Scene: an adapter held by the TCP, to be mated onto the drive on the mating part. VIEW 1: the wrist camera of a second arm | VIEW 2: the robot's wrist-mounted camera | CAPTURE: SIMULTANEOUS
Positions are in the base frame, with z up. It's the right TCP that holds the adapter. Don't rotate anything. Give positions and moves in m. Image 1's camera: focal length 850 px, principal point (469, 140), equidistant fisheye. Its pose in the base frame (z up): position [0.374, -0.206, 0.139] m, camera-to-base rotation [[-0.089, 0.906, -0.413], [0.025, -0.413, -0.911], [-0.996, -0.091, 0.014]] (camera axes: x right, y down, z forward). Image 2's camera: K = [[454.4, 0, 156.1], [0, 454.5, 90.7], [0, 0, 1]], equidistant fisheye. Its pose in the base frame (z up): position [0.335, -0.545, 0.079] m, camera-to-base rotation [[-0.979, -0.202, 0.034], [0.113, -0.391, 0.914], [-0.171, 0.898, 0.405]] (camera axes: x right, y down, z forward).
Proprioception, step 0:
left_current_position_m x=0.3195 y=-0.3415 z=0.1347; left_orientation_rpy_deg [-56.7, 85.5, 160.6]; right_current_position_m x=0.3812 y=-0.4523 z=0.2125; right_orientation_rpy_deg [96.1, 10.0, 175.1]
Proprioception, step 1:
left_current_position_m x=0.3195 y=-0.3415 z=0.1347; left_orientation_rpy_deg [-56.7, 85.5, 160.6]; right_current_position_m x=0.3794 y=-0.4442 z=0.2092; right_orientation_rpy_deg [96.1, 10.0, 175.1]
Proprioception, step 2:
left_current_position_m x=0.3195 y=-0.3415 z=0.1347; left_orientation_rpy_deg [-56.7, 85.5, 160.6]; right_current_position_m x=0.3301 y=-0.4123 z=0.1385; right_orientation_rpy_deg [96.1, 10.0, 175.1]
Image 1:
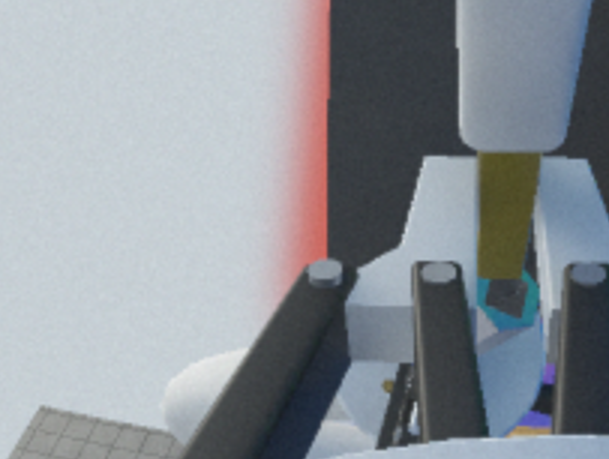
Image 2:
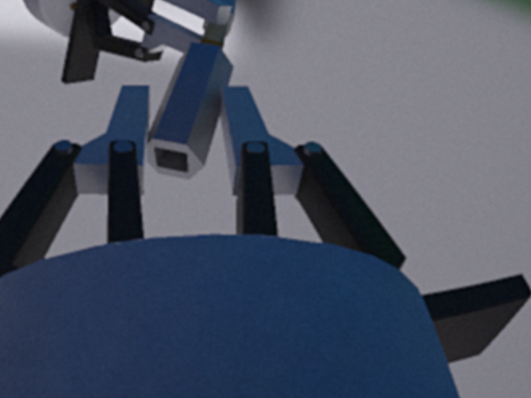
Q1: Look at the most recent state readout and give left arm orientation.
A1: [-56.7, 85.5, 160.6]
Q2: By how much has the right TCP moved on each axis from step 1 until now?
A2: x=-0.0493 y=0.0319 z=-0.0707
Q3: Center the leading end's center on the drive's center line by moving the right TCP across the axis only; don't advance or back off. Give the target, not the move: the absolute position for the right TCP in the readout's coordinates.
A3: x=0.3302 y=-0.4124 z=0.1409
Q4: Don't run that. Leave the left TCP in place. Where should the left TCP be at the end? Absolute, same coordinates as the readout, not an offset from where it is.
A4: x=0.3195 y=-0.3415 z=0.1347
